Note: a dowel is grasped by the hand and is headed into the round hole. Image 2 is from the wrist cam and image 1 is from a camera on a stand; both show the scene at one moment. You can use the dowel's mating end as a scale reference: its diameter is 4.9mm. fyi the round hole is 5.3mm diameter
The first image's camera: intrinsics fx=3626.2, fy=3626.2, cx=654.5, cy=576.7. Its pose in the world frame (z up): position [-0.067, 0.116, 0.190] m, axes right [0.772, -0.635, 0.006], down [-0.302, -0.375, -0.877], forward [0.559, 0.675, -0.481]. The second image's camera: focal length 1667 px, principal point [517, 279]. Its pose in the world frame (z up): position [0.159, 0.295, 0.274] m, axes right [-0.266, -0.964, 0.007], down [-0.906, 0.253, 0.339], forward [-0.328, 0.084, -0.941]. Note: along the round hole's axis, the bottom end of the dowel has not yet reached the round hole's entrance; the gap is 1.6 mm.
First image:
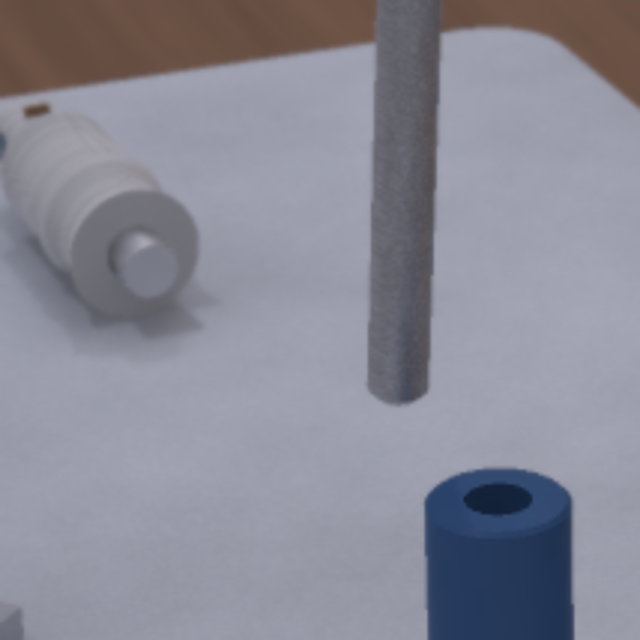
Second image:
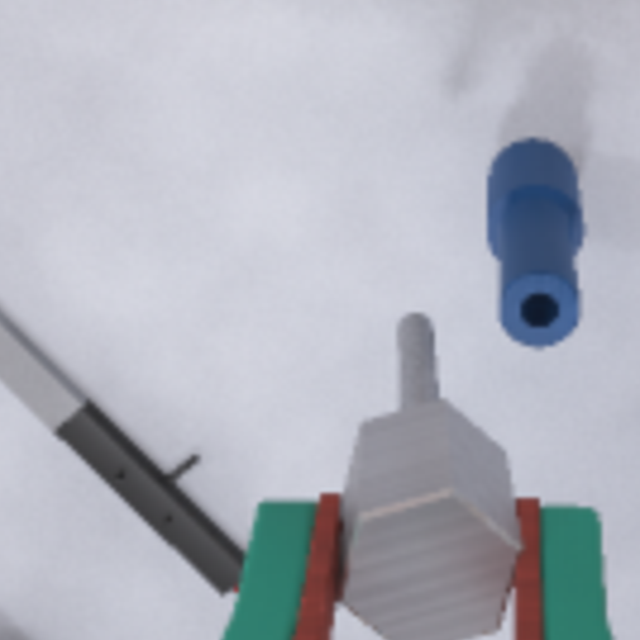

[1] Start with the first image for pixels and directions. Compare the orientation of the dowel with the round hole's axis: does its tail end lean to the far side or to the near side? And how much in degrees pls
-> Near side, 3°
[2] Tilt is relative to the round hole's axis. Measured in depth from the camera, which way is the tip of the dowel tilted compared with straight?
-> Away from the camera
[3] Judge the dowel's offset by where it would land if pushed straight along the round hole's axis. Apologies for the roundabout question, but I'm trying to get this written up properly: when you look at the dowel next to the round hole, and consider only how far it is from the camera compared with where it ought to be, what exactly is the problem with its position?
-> It's too far from the camera
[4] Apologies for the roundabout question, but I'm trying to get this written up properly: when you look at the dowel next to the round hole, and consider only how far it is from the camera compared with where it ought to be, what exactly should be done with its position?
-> Move it closer to the camera
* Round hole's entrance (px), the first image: [498, 499]
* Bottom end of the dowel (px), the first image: [397, 396]
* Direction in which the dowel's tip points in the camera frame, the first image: [-0.06, 0.85, 0.53]
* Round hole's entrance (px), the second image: [539, 310]
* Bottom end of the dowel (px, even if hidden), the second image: [415, 327]
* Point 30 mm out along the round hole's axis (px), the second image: [544, 399]
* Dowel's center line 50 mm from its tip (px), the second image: [424, 482]
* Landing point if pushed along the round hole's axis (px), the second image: [415, 323]
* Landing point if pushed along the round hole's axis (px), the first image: [398, 413]
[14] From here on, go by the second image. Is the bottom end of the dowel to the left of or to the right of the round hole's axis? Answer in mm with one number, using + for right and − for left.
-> -17
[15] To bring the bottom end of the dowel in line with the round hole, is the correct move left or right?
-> Right
